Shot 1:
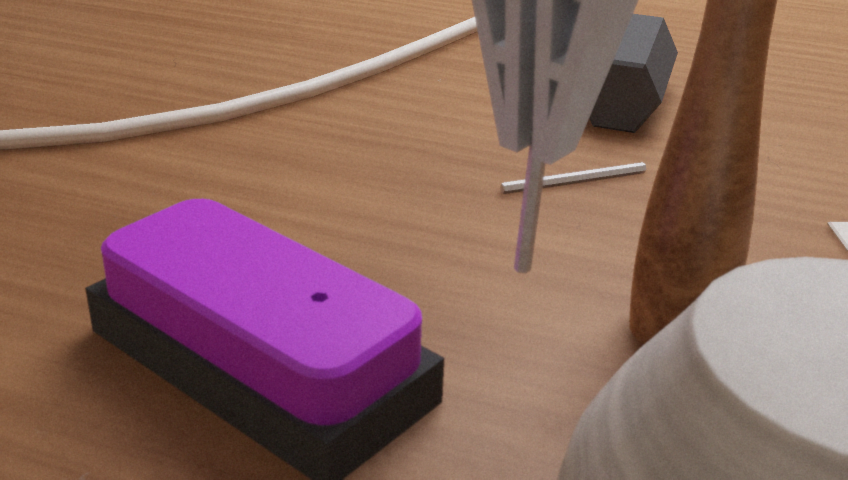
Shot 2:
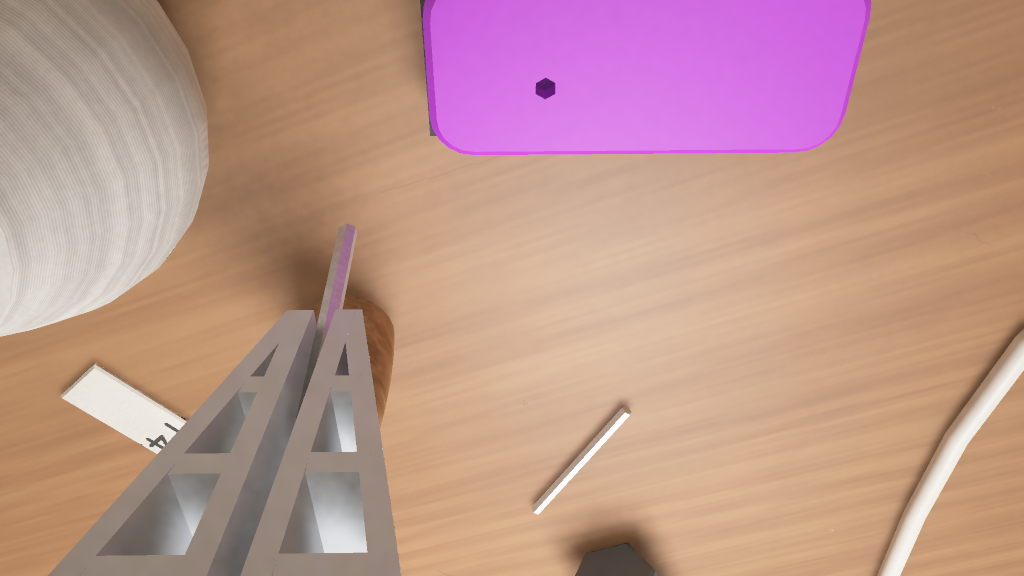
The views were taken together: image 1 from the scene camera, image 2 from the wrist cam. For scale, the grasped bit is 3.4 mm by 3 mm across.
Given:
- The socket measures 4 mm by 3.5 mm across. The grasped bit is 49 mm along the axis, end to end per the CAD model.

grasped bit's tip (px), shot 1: [522, 270]
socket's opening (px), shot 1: [319, 297]
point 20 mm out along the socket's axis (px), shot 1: [317, 213]
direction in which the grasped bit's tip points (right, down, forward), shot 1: [-0.07, 0.89, 0.44]
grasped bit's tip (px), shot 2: [348, 230]
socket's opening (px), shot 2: [545, 88]
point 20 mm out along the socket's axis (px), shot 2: [550, 138]
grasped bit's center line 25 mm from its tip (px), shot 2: [327, 327]
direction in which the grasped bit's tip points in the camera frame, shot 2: [-0.03, -0.66, 0.75]
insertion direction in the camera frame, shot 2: [-0.01, -0.59, 0.81]
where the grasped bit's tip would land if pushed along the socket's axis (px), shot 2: [358, 196]
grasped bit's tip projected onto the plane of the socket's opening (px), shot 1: [517, 319]

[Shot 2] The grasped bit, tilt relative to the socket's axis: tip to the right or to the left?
left

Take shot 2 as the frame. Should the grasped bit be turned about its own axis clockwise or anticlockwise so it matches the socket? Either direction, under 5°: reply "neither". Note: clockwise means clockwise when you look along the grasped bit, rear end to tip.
neither

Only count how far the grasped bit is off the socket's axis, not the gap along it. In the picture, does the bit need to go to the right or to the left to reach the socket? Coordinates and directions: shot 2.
It needs to go to the right.

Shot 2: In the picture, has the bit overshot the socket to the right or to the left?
It has overshot to the left.

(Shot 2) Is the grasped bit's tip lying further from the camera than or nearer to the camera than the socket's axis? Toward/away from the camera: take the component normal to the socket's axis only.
further

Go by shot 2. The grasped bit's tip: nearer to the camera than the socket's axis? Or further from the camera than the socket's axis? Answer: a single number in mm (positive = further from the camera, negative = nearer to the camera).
27.2

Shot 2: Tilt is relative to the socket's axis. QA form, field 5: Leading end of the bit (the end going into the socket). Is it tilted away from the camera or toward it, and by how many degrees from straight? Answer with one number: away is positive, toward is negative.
-5°

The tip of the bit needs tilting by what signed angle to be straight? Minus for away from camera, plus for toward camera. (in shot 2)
-5°

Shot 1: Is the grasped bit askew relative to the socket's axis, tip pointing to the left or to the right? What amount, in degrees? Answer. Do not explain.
left, 2°

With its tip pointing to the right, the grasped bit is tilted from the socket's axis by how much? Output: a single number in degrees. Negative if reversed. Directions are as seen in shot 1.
-2
